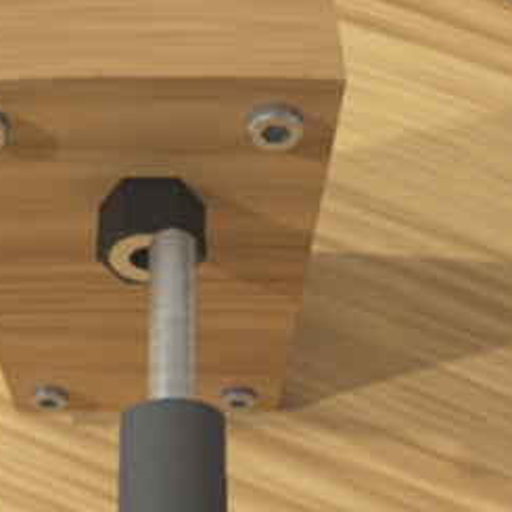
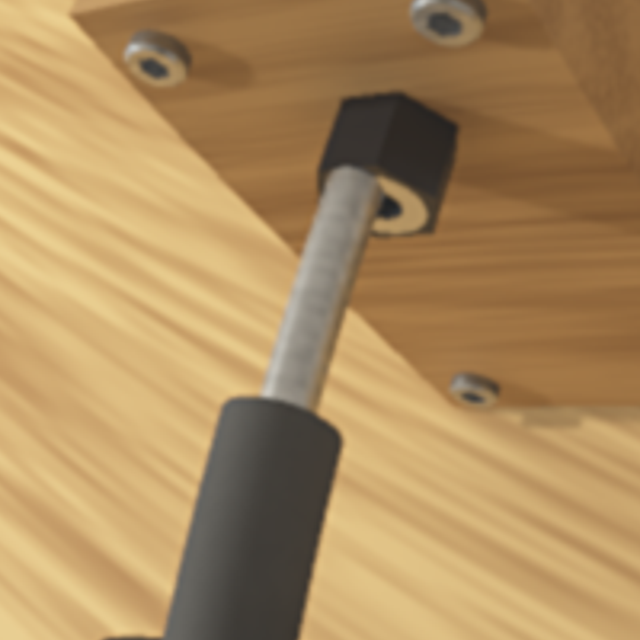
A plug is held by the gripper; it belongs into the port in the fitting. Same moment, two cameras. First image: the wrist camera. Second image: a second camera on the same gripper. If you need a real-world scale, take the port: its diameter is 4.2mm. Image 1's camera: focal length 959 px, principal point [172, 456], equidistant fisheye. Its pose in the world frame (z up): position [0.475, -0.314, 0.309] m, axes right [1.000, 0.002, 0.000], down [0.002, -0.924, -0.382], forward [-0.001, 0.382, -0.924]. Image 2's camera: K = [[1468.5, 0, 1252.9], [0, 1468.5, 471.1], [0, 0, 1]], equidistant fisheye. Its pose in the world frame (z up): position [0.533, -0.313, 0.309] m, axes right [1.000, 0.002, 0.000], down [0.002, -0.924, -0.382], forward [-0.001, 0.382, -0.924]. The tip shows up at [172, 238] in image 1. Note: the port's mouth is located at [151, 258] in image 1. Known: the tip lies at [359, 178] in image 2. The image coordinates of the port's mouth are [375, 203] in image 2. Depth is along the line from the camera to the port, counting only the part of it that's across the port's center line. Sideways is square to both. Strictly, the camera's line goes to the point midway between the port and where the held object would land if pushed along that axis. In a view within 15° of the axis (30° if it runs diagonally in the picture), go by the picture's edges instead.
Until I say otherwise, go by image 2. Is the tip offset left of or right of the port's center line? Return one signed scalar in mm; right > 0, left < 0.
-1.7
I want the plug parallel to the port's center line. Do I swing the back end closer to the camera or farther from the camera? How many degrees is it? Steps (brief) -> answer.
Tip at [359, 178]
20 mm back along its center line: [274, 456]
If it were straight, that would be at [278, 460]
The difference has a component of 2.5 px closer to the camera
At about 5.11 px/mm, that's 2.5 / 5.11 = 0.5 mm
Its back end leans asin(0.5 / 20) = 1° that way, so its tip points farther from the camera
Final answer: farther, 1 deg
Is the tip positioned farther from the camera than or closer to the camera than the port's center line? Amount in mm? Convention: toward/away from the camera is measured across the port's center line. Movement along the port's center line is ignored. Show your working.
Image 2: tip at [359, 178], port at [375, 203]
Image 1: tip at [172, 238], port at [151, 258]
Let g be the gap along the axis, d the offset away from image 2's camera, and s the offset to the right in image 2
s ≈ -1.7 mm
In image 2 it looks -1.3 mm out along the axis: 0.88 g + 0.47 d = -1.3
In image 1 it looks 1.9 mm across the axis (right is positive): -0.62 d + 0.79 s = 1.9
Solving: g = 1.3 mm, d = -5.2 mm
Final answer: closer, 5.2 mm
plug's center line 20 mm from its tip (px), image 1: [172, 444]
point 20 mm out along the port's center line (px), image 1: [148, 457]
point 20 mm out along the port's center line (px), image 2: [302, 472]
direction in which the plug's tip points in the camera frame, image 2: [0.00, -0.91, 0.41]
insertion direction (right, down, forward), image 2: [0.00, -0.92, 0.38]
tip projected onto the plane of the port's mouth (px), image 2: [364, 161]
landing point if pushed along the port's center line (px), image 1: [172, 226]
